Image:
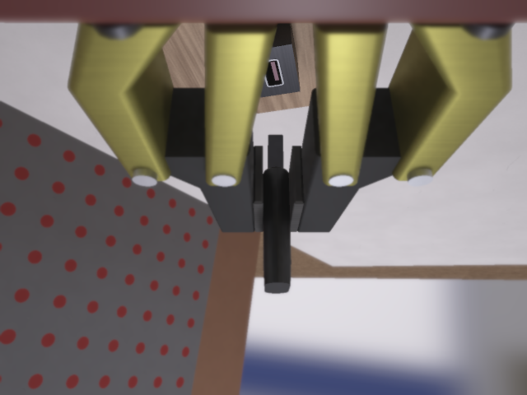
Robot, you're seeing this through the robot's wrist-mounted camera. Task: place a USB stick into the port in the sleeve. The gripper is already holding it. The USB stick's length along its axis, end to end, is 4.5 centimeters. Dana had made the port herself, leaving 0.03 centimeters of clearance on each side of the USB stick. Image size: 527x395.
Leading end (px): (275, 144)
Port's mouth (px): (272, 73)
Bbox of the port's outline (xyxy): [261, 59, 282, 86]
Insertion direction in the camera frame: [-0.03, -0.92, 0.38]
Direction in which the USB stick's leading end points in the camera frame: [0.00, -0.91, 0.41]
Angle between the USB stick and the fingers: 90°
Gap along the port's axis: 31 mm
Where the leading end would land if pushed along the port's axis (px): (271, 67)
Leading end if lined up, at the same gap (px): (276, 149)
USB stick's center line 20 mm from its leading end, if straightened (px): (278, 204)

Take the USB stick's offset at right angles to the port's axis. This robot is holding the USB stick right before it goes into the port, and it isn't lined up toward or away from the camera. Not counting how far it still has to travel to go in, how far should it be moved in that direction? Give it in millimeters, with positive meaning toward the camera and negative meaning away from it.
-3 mm

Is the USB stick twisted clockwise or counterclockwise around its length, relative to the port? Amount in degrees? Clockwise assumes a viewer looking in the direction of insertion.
11° clockwise

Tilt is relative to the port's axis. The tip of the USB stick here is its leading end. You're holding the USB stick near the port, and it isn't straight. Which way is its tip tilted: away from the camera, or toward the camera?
away

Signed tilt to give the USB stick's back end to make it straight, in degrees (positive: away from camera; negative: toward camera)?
+2°

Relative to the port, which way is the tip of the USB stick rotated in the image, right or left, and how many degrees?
Right, 2 degrees

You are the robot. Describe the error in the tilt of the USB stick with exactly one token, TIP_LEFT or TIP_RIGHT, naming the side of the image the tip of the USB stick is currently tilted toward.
TIP_RIGHT
